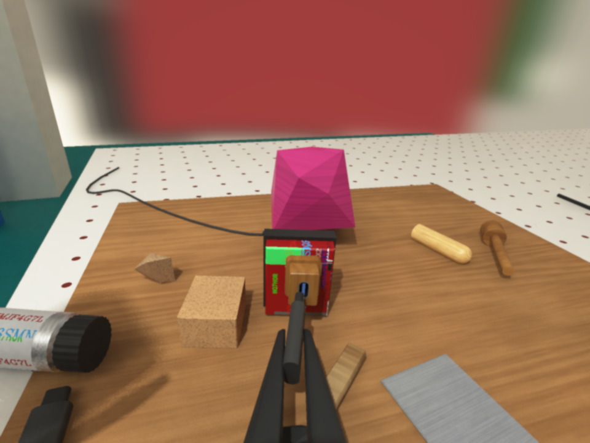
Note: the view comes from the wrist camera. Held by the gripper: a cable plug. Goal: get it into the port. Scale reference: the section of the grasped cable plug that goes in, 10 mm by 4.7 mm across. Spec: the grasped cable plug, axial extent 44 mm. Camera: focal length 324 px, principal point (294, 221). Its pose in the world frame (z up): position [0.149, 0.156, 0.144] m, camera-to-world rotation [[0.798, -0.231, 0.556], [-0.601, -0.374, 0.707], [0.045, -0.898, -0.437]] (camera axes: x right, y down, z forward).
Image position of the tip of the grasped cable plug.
(299, 298)

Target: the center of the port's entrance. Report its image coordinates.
(303, 290)

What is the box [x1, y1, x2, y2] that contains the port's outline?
[298, 282, 308, 297]

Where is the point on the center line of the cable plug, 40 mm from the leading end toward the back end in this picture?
(292, 364)

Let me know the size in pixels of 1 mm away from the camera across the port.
1.5

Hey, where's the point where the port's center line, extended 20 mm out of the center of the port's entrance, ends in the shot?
(305, 316)

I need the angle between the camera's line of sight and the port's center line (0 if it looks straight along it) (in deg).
38°

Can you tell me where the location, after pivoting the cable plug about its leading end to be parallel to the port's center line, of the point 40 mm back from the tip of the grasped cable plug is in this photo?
(302, 359)

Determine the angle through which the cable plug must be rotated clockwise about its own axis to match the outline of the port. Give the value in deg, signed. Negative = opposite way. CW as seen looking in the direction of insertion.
3

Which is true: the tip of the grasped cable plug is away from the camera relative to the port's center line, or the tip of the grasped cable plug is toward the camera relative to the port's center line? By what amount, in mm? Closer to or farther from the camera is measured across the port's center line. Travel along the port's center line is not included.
Away, 4 mm

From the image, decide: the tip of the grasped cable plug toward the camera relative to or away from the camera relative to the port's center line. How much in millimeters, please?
Away, 4 mm

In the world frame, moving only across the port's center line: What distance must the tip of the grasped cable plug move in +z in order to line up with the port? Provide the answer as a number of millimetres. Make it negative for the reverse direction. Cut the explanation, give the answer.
4

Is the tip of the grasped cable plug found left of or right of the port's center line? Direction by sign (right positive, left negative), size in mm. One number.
-2

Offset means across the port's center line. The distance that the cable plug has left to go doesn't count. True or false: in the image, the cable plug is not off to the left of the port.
False

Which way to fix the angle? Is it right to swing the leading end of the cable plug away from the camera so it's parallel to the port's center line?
Yes

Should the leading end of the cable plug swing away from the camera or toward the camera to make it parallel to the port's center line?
Away

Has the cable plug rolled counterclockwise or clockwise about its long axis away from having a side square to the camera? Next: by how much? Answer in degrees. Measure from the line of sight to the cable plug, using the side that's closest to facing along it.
Counterclockwise, 5°

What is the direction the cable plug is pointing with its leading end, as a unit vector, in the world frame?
[0.67, 0.74, 0.10]

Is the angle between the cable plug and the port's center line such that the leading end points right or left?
Right

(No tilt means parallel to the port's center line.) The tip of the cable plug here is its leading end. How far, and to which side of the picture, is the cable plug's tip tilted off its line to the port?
7° to the right

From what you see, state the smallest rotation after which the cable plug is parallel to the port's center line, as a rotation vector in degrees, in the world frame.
[-5, 3, 6]
